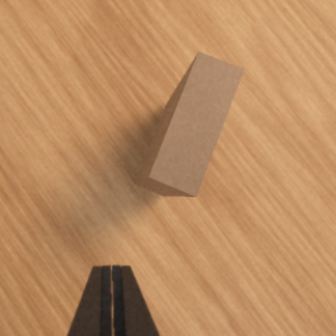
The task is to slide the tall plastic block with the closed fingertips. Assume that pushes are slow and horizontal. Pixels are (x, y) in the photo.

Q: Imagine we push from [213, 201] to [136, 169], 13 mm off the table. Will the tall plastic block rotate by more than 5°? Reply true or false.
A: true
